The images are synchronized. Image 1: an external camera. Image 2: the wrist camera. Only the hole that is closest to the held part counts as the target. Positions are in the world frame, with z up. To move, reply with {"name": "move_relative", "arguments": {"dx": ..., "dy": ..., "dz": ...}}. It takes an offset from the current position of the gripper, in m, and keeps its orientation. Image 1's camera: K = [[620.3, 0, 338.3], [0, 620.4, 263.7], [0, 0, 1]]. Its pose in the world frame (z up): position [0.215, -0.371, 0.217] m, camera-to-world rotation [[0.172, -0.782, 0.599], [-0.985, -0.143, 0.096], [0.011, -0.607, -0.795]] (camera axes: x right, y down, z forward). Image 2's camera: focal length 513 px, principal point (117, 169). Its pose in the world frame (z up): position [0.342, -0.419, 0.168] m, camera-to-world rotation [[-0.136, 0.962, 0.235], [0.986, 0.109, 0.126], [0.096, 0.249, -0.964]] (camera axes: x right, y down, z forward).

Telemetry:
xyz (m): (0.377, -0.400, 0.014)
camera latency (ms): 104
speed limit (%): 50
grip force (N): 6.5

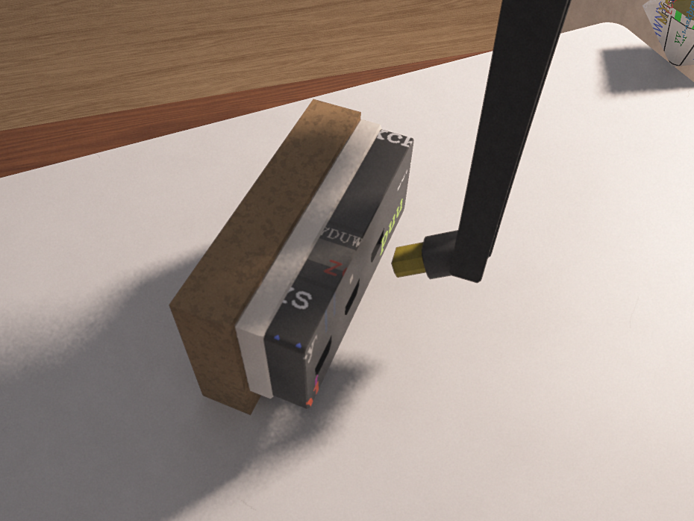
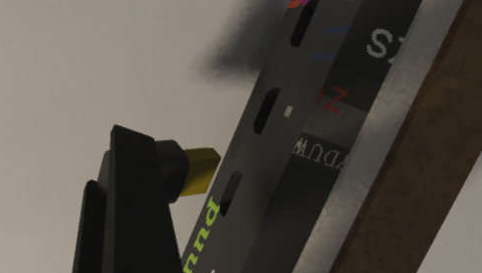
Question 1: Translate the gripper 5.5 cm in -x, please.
{"name": "move_relative", "arguments": {"dx": -0.055, "dy": 0.000, "dz": 0.000}}
